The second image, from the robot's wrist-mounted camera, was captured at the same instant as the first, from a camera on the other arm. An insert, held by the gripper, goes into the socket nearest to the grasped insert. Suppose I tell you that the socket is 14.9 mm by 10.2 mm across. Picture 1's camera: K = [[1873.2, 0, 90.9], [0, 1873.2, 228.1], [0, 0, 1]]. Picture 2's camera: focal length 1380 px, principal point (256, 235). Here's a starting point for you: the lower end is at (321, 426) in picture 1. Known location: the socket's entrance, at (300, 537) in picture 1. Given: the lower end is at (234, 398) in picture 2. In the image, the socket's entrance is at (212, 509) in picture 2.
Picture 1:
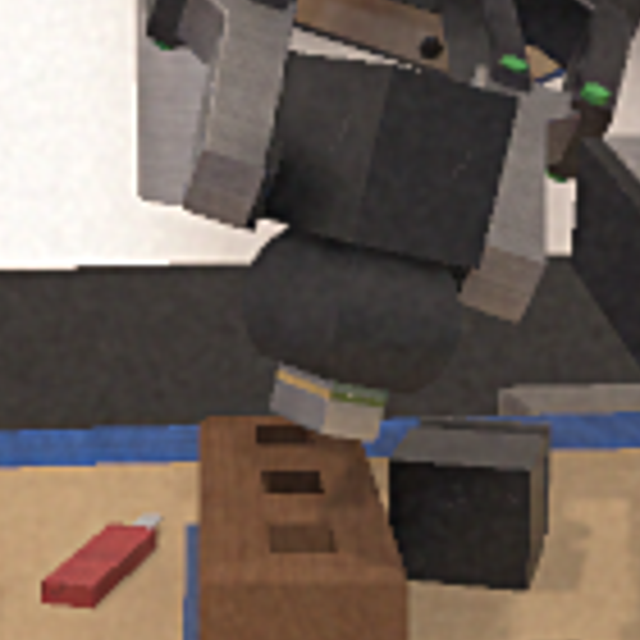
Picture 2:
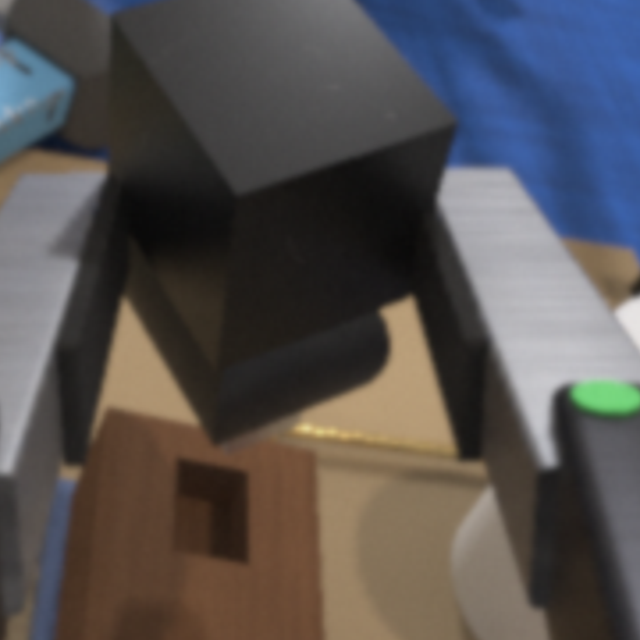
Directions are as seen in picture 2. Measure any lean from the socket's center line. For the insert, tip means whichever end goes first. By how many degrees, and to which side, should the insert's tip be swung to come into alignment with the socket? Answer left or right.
10 degrees, left
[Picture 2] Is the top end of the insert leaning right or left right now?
Left
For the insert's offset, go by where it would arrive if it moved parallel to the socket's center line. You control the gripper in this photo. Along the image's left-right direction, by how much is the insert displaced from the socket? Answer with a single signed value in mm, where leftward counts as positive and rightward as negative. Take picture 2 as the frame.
+3.8 mm
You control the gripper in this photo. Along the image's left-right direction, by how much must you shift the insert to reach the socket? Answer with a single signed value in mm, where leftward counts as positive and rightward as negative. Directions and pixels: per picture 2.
-3.8 mm
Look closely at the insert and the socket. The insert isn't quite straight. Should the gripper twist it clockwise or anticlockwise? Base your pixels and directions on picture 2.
clockwise
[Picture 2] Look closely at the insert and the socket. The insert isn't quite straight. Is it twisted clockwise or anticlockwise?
anticlockwise
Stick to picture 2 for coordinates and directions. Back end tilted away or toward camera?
toward
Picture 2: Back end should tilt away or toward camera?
away
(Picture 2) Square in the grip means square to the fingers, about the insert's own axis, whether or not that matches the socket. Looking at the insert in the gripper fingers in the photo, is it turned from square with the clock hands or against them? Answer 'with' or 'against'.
against
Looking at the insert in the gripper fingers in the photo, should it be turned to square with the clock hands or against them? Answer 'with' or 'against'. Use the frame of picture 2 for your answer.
with
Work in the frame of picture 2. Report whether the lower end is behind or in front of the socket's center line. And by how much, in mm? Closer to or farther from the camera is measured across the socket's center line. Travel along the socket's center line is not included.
Behind, 2.0 mm
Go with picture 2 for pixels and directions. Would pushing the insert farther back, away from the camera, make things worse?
Yes
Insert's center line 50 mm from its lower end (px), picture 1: (398, 102)
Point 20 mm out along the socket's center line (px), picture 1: (301, 411)
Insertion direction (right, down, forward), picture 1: [0.01, 0.99, 0.14]
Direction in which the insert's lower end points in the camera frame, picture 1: [-0.22, 0.97, 0.05]
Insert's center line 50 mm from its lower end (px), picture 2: (276, 99)
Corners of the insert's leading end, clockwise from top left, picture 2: (175, 369), (242, 344), (295, 427), (226, 455)
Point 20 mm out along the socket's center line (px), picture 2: (261, 414)
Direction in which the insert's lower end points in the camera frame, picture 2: [-0.09, 0.66, 0.74]
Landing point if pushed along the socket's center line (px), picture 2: (191, 485)
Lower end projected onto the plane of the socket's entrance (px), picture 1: (320, 544)
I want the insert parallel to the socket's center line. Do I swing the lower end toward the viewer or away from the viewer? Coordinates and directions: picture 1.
Away
